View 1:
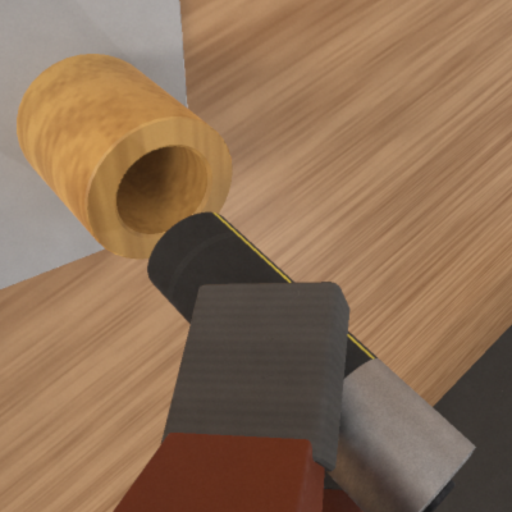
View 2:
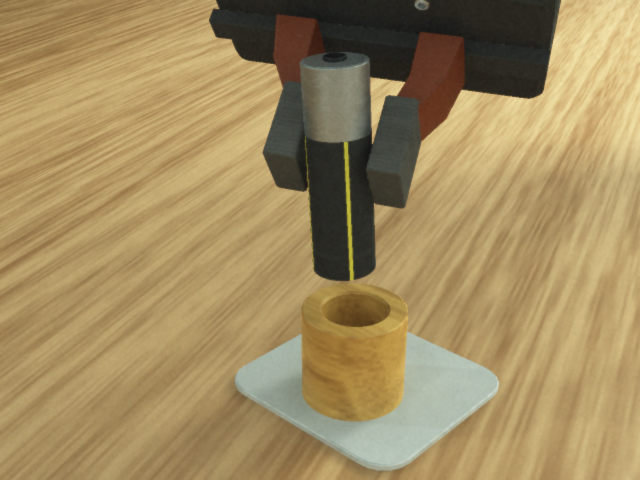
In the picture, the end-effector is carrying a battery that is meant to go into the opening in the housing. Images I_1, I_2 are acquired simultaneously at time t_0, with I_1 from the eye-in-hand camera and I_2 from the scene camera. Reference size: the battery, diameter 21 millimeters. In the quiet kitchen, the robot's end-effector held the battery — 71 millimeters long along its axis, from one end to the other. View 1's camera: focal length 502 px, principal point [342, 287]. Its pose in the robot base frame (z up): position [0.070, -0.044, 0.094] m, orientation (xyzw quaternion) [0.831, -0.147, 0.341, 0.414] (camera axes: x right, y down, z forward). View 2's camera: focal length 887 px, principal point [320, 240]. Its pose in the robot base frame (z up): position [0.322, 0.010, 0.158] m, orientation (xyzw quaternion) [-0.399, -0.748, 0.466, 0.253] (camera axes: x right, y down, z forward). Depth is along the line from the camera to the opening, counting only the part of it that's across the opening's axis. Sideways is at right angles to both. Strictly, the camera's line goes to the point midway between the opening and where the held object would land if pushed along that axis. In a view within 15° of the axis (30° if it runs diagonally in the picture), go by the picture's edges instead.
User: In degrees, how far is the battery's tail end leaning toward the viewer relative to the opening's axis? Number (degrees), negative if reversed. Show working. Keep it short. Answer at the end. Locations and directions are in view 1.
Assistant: If it were straight, the battery would be seen about 50° from end-on
It's seen about 53° from end-on
Its tail end leans 53 - 50 = 3° away from the viewer, so its tip points toward the viewer
=> -3
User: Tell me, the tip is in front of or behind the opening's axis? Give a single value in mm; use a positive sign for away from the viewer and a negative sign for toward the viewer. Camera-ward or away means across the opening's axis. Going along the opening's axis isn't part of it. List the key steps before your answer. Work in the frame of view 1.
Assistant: View 1: tip at [190, 251], opening at [166, 193]
View 2: tip at [344, 267], opening at [354, 308]
Let g be the gap along the axis, d the offset away from view 1's camera, and s the offset downward in view 1
s ≈ 5.5 mm
In view 1 it looks 11.8 mm out along the axis: 0.69 g + 0.72 d - 0.02 s = 11.8
In view 2 it looks -3.9 mm across the axis (right is positive): -0.99 d + 0.17 s = -3.9
Solving: g = 12.2 mm, d = 4.9 mm
=> 4.9
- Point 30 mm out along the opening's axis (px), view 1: [248, 271]
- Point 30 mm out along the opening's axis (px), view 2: [357, 226]
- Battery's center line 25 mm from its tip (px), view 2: [341, 198]
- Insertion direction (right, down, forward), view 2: [-0.01, 0.90, 0.44]
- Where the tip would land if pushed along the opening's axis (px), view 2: [343, 298]
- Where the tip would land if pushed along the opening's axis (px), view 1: [160, 221]
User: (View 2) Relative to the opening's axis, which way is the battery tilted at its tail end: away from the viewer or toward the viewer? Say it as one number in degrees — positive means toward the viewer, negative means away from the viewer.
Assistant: -1
